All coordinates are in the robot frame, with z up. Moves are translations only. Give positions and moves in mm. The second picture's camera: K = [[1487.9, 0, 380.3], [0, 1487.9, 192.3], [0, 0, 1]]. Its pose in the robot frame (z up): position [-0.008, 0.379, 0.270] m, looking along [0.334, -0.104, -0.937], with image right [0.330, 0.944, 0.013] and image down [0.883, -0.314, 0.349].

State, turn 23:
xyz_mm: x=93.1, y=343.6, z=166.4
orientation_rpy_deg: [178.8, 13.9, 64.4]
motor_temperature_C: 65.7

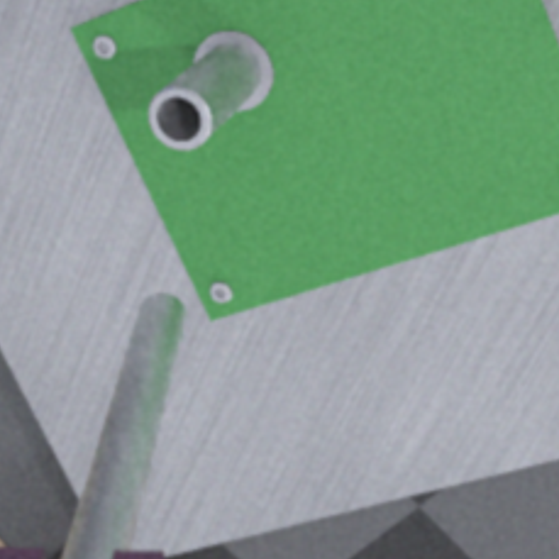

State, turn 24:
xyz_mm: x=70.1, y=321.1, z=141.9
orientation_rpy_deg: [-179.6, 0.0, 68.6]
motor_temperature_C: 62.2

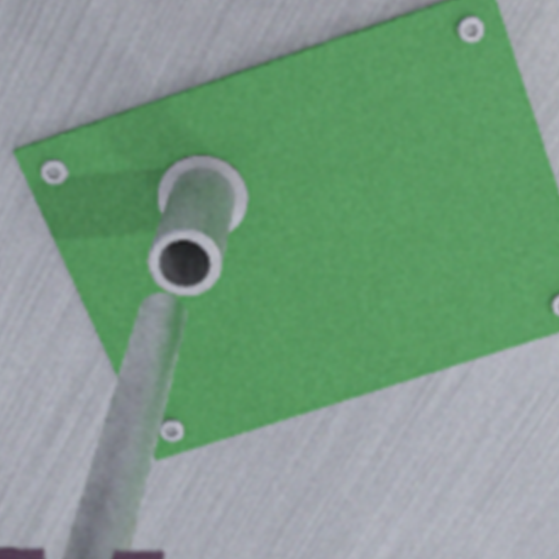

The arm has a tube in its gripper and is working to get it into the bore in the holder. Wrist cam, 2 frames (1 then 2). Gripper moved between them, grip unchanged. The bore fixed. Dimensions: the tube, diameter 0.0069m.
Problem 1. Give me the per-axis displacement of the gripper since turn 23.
x=-23.0, y=-22.5, z=-24.5
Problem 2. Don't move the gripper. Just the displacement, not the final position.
x=0.0, y=0.0, z=0.0
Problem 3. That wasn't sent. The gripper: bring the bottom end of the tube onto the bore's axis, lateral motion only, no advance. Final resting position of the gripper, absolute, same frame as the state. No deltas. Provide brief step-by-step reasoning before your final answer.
Now at x=70.1, y=321.1, z=141.9
Move by x=0.0, y=1.3, z=0.0
x: 70.1 + 0.0 = 70.1
y: 321.1 + 1.3 = 322.4
z: 141.9 + 0.0 = 141.9
Answer: x=70.1, y=322.4, z=141.9
